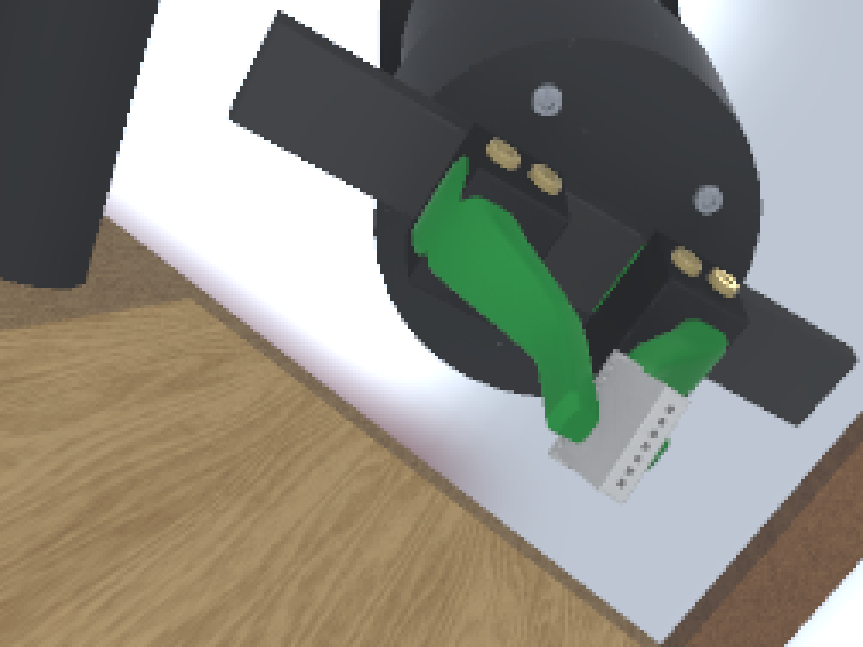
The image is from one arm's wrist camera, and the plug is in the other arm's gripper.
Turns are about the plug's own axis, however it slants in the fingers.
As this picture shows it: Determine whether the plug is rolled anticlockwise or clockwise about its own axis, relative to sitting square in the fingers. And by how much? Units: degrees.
Clockwise, 5.5 degrees
